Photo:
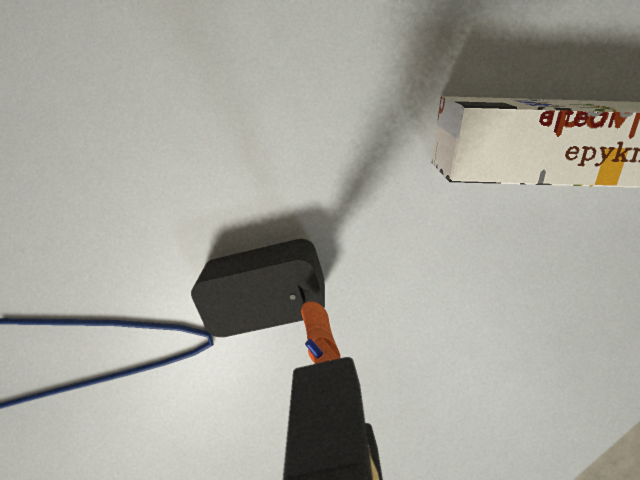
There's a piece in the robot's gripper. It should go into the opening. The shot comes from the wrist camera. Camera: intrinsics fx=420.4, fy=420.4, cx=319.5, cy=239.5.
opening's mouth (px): (302, 294)
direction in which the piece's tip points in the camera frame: [-0.12, -0.27, 0.96]
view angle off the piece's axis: 24°
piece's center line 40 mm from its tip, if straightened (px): (305, 377)
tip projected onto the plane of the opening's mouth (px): (310, 292)
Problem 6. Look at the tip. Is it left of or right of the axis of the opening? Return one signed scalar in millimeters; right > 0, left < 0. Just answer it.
2.6
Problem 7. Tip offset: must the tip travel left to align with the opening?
yes
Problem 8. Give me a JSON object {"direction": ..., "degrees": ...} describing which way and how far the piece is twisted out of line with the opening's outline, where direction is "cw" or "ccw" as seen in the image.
{"direction": "ccw", "degrees": 21}
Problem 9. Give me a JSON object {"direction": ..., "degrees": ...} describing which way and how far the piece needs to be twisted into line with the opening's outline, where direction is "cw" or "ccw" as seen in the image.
{"direction": "cw", "degrees": 21}
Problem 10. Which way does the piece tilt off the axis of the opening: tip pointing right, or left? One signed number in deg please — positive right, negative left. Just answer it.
-7
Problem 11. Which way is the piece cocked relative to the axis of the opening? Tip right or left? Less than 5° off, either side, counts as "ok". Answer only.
left
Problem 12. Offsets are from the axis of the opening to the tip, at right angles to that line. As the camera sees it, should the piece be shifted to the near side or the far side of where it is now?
the far side
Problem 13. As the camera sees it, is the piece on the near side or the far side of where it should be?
the near side
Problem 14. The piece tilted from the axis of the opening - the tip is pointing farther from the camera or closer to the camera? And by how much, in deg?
farther, 9°
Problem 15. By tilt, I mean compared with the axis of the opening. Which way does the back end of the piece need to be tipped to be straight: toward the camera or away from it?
The back end needs to be tipped away from the camera.
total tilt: 11°
